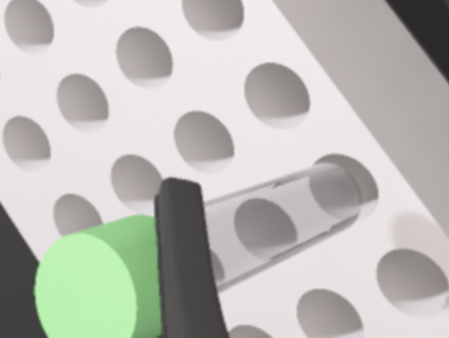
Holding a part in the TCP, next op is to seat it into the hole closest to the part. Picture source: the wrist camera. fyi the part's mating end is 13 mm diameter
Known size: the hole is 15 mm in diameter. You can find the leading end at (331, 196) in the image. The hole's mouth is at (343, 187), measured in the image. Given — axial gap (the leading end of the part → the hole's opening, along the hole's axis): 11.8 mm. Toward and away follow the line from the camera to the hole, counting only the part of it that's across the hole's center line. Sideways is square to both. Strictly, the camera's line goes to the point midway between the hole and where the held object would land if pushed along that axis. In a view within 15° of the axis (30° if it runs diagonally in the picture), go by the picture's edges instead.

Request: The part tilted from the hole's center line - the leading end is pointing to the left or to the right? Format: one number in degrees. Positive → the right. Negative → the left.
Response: 12
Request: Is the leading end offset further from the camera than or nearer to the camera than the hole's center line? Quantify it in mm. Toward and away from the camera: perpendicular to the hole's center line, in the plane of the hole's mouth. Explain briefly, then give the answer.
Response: Leading end at (331, 196), hole at (343, 187)
Gap along the axis ≈ 11.8 mm
Pushed straight in, it lands at (349, 169)
Its miss has a component of 18.3 px nearer to the camera
Scale that way ≈ 4.07 px/mm
Offset = 18.3 / 4.07 = 4.5 mm
=> Nearer, 4.5 mm
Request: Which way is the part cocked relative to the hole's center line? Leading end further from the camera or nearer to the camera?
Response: Further
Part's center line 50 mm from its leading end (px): (213, 245)
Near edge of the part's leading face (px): (348, 174)
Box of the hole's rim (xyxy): [308, 153, 378, 221]
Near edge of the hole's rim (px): (360, 162)
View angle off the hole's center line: 34 deg
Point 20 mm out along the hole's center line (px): (310, 236)
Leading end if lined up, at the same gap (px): (324, 215)
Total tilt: 18 deg
